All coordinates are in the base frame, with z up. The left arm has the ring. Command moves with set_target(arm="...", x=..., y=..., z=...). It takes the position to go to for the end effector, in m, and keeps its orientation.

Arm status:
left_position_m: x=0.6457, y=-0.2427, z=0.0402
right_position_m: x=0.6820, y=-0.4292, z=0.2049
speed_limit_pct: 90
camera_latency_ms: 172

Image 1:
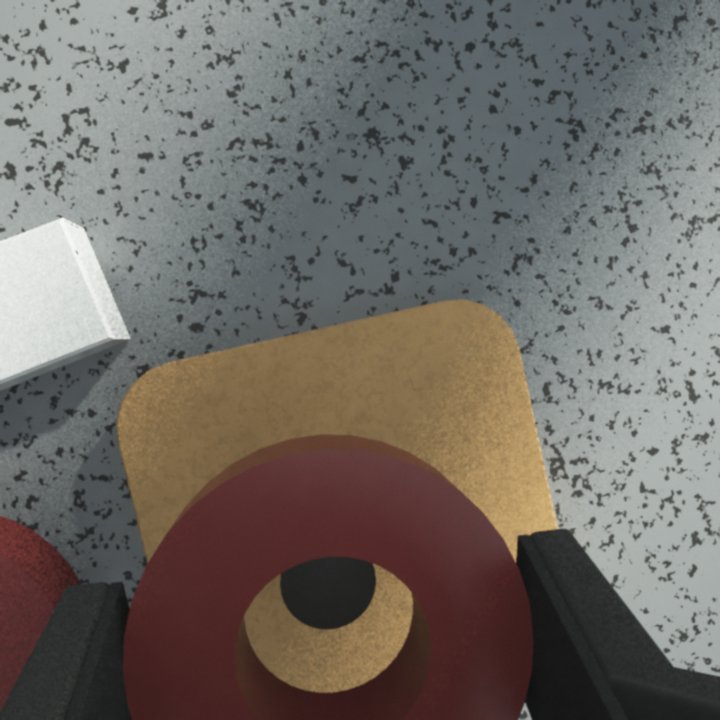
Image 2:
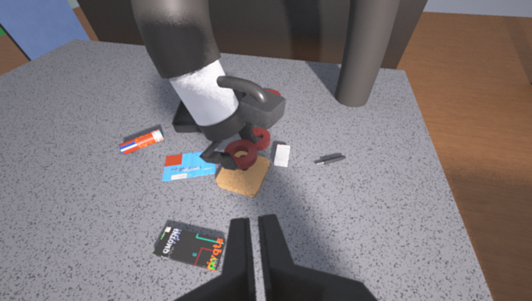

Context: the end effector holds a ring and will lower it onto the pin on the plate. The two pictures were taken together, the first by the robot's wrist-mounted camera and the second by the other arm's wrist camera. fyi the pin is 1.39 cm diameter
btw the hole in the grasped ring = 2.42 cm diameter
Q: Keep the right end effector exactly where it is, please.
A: set_target(arm="right", x=0.6820, y=-0.4292, z=0.2049)
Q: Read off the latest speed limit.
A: 90%
